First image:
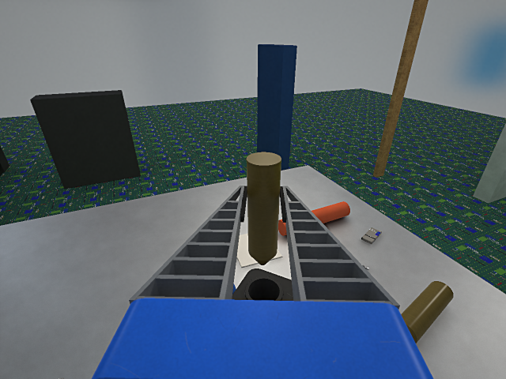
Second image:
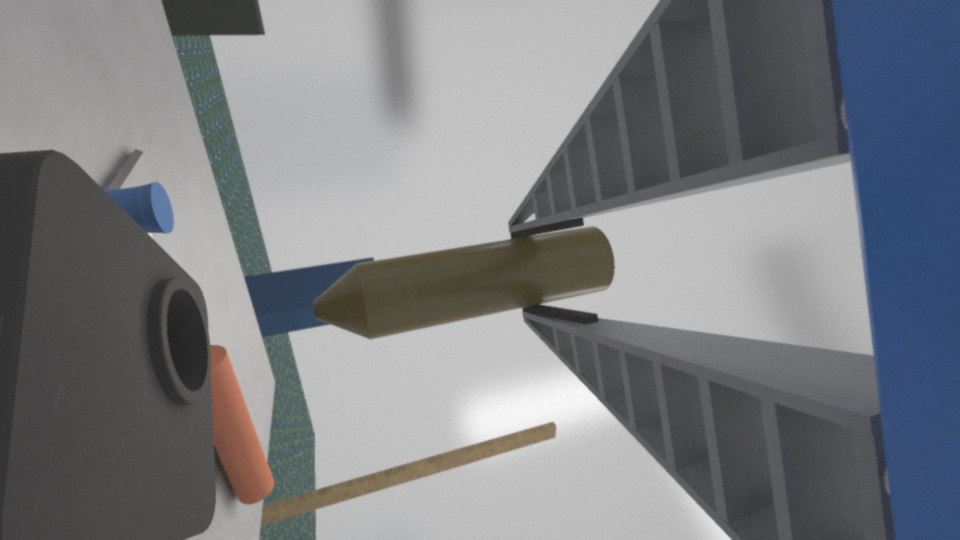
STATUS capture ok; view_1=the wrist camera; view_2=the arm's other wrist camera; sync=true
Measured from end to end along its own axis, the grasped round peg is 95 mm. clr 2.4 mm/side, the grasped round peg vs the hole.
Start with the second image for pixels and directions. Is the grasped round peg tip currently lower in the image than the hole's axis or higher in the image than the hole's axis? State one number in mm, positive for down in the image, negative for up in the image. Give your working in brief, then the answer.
Leading end at (314, 310), hole at (189, 339)
Gap along the axis ≈ 32.7 mm
Pushed straight in, it lands at (188, 332)
Its miss has a component of 6.7 px up in the image
Scale that way ≈ 3.67 px/mm
Offset = 6.7 / 3.67 = 1.8 mm
=> -1.8
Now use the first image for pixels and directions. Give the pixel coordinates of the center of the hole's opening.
(264, 290)
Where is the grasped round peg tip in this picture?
(262, 263)
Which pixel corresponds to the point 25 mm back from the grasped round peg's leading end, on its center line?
(262, 239)
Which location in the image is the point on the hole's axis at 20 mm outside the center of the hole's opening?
(264, 274)
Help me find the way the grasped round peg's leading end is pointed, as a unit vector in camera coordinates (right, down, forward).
[0.00, 0.87, 0.49]
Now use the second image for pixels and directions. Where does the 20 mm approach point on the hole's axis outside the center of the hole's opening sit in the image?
(268, 325)
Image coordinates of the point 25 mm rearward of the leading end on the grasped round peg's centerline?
(399, 294)
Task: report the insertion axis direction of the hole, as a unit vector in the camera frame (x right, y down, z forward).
[-0.94, 0.16, -0.29]
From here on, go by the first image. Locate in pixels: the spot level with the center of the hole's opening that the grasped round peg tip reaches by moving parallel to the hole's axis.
(262, 290)
